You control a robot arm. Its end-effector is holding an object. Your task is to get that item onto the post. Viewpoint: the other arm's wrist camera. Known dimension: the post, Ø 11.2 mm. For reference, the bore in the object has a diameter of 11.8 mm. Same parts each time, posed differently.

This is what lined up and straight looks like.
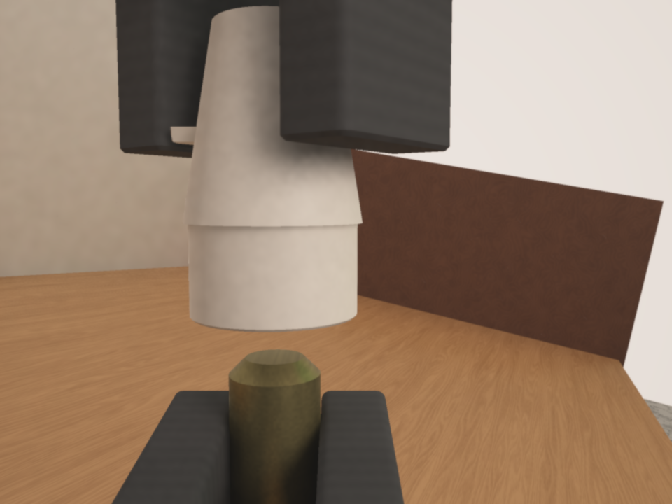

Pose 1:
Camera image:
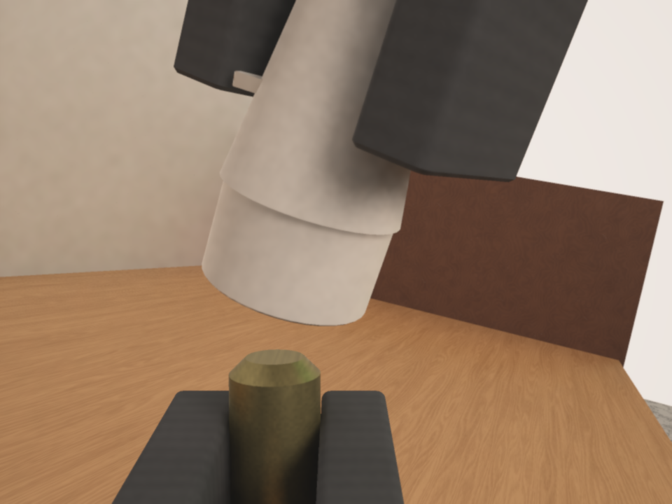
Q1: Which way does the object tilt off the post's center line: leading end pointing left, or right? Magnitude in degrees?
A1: left, 16 degrees

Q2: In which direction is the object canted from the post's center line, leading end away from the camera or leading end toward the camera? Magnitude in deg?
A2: away, 14 degrees

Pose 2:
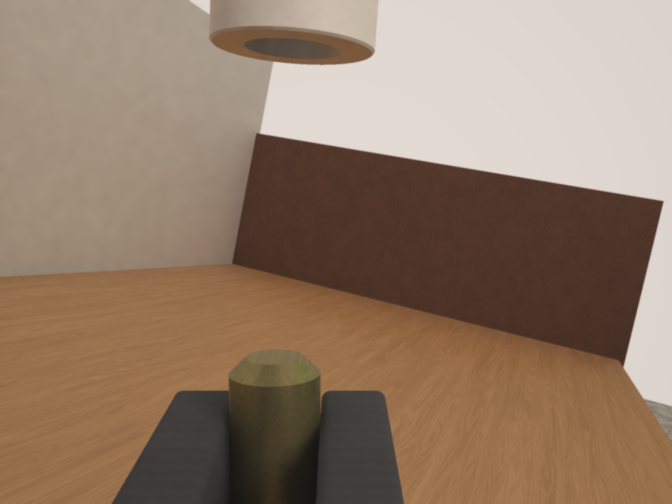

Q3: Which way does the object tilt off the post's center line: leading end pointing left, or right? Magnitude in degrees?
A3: left, 3 degrees

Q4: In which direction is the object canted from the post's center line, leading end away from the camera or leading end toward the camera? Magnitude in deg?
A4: away, 3 degrees

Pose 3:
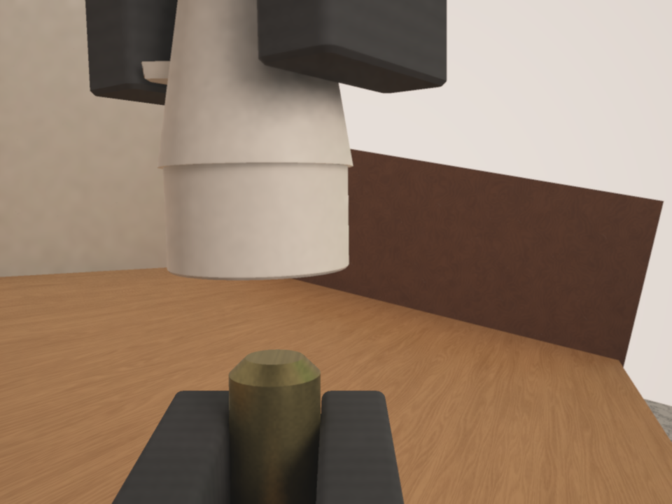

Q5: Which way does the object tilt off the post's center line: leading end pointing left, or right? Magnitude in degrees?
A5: right, 1 degree

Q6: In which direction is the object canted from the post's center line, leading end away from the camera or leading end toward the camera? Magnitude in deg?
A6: away, 1 degree
